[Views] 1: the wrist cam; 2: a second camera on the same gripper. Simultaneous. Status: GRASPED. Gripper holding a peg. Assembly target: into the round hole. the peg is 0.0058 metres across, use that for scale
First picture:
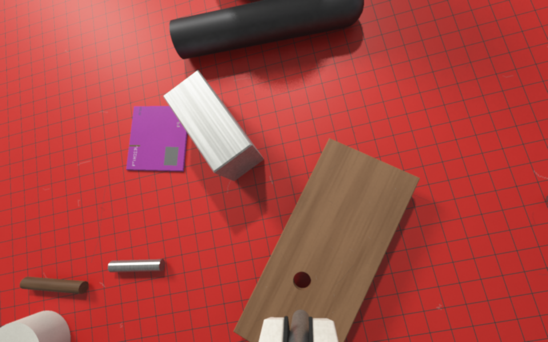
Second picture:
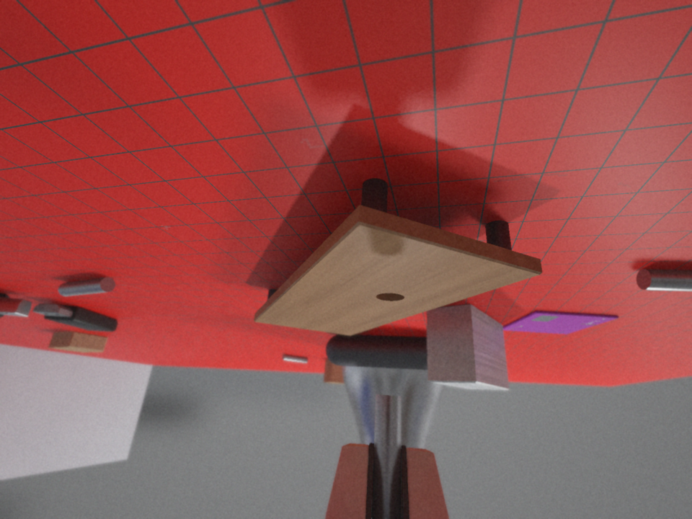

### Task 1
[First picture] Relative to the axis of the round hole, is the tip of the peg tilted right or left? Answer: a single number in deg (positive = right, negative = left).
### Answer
0
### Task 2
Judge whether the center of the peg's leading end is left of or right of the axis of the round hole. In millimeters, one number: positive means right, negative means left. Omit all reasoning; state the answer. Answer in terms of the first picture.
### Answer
1
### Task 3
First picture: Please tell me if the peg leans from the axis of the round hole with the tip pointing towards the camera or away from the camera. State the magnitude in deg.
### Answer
0°
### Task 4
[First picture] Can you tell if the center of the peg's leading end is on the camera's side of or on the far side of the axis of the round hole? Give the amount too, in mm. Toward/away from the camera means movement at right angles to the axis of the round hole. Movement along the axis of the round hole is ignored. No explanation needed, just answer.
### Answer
6 mm to the far side
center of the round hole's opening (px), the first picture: (302, 280)
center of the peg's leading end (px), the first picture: (301, 318)
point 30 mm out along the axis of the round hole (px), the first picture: (299, 304)
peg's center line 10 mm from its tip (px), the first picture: (299, 332)
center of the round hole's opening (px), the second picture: (390, 297)
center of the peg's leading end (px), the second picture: (388, 395)
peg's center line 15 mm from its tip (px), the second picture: (387, 471)
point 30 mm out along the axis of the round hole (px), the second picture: (387, 418)
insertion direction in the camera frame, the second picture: [0.06, -0.92, 0.38]
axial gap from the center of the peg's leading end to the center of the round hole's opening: 25 mm
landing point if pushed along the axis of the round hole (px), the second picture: (390, 290)
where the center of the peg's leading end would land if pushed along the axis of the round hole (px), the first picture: (302, 295)
